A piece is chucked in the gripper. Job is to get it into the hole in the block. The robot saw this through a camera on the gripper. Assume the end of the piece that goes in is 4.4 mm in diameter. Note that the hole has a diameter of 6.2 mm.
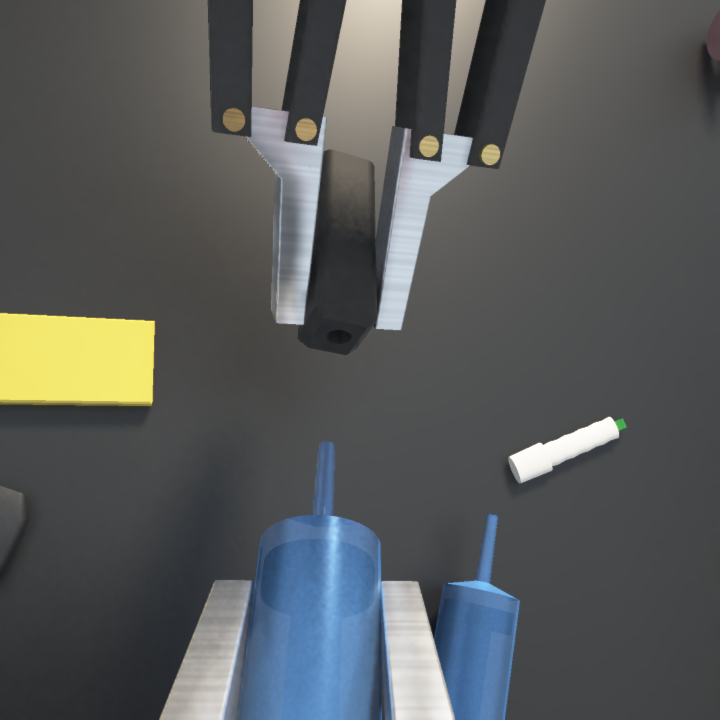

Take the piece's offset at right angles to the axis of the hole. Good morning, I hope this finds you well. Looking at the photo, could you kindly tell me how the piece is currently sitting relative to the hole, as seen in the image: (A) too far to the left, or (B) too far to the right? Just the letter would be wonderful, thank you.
A

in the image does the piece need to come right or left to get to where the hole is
right
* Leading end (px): [326, 446]

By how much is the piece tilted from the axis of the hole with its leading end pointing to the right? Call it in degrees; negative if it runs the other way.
1

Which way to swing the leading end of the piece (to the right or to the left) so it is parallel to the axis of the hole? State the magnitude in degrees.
1° left
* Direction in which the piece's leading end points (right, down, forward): [0.01, -0.73, 0.69]
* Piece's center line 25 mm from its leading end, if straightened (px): [323, 563]
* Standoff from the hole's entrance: 28.6 mm

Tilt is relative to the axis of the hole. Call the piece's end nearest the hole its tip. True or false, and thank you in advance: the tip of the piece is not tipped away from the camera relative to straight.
False
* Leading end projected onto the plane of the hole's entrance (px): [329, 335]

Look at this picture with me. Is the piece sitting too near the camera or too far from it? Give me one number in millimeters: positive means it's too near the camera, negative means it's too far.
+0.7 mm

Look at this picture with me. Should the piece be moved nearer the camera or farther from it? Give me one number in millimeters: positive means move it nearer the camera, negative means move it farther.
-0.7 mm
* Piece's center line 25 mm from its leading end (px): [320, 552]
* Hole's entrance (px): [338, 337]
